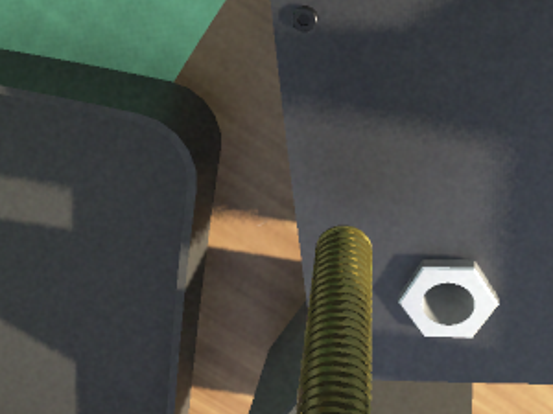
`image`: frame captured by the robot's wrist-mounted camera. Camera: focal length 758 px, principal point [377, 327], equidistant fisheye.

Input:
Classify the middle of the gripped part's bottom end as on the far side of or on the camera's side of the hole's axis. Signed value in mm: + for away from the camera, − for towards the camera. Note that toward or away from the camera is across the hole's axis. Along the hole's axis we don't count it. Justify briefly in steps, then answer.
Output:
Tip at [344, 248], hole at [448, 304]
Gap along the axis ≈ 7.9 mm
Pushed straight in, it lands at [350, 224]
Its miss has a component of 65.9 px towards the camera
Scale that way ≈ 4.44 px/mm
Offset = 65.9 / 4.44 = 14.8 mm
Answer: -14.8
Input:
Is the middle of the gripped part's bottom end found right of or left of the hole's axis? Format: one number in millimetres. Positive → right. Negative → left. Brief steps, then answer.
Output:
Tip at [344, 248], hole at [448, 304]
Gap along the axis ≈ 7.9 mm
Pushed straight in, it lands at [350, 224]
Its miss has a component of 108.2 px left
Scale that way ≈ 5.37 px/mm
Offset = 108.2 / 5.37 = 20.1 mm
Answer: -20.1
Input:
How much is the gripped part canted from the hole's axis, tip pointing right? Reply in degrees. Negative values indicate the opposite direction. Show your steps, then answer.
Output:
Tip at [344, 248]
30 mm back along its center line: [336, 362]
If it were straight, that would be at [315, 362]
The difference has a component of 21.0 px right
At about 7.06 px/mm, that's 21.0 / 7.06 = 3.0 mm
Its tail end leans asin(3.0 / 30) = 6° that way, so its tip points left
Answer: -6
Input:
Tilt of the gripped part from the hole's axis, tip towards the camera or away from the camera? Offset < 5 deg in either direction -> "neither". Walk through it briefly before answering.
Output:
If it were straight, the gripped part would be seen about 34° from end-on
It's seen about 33° from end-on
Its tail end leans 34 - 33 = 1° towards the camera, so its tip points away from the camera
Answer: neither
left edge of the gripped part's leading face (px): [316, 246]
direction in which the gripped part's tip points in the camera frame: [0.00, -0.62, 0.78]
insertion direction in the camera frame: [0.10, -0.62, 0.78]
